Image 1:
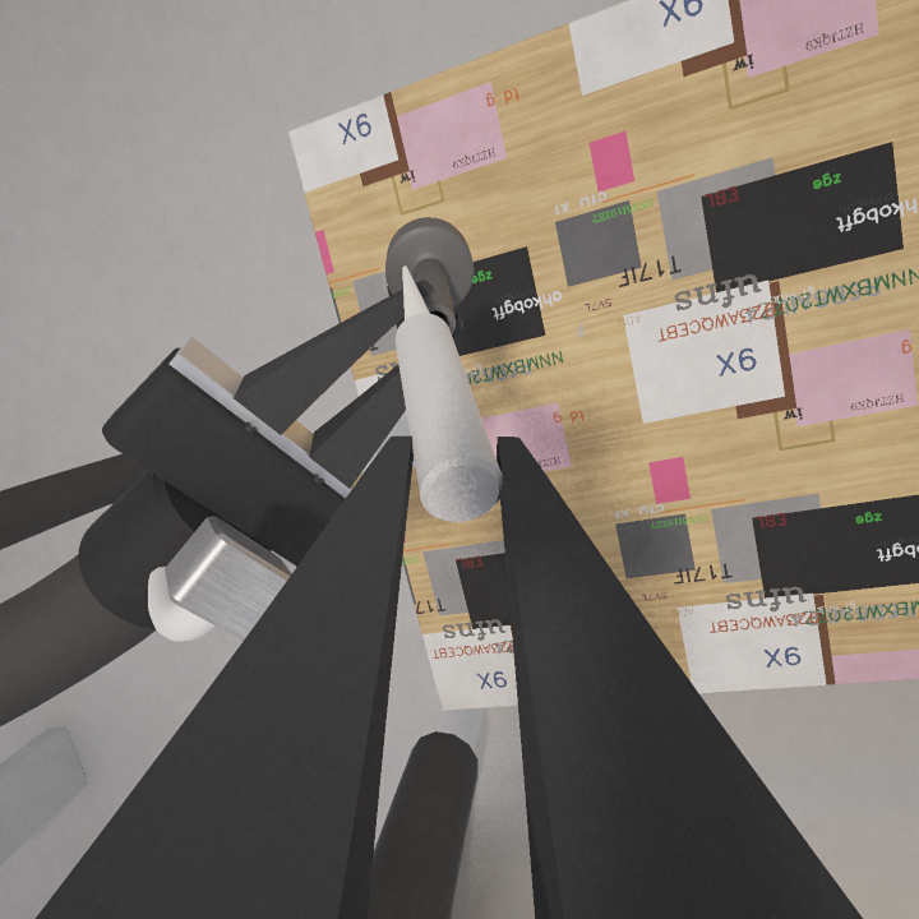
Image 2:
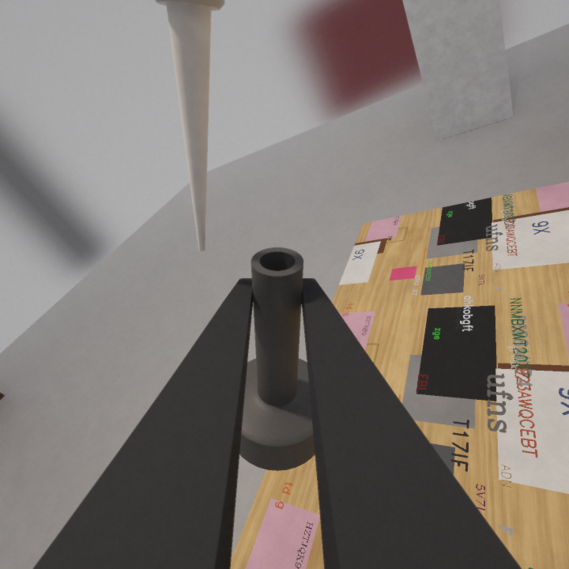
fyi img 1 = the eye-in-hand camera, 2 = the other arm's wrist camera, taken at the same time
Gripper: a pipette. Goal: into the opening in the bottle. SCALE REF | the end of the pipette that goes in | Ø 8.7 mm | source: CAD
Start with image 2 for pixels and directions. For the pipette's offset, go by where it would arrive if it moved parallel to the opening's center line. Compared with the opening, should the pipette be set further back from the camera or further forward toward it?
Further forward

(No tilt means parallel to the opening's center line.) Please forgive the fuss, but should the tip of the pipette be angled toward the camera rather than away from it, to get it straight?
No

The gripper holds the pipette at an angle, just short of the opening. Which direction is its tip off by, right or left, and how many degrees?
Left, 4 degrees

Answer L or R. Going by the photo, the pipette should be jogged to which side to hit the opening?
R

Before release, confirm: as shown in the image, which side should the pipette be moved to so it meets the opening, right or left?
Right
